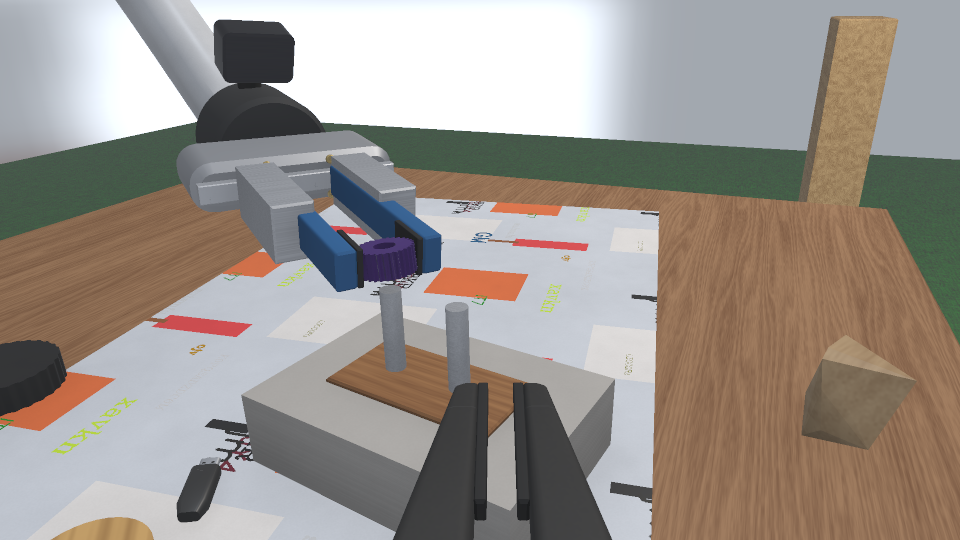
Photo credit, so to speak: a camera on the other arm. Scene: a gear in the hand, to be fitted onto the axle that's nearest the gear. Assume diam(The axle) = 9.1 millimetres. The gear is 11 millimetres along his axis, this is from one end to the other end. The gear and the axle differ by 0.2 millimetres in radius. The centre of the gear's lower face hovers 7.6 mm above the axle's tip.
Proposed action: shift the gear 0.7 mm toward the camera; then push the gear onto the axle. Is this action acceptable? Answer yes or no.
No. Swing the gear's upper end 3.7 deg right and 4.3 deg toward the camera, pivoting on its leading end. Then make that move, and slide it straight on.
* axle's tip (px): (390, 289)
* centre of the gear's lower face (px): (388, 271)
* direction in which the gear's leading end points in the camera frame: [0.09, 0.94, 0.32]
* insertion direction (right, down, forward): [0.02, 0.92, 0.38]
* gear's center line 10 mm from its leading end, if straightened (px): (386, 249)
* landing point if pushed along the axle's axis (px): (389, 288)
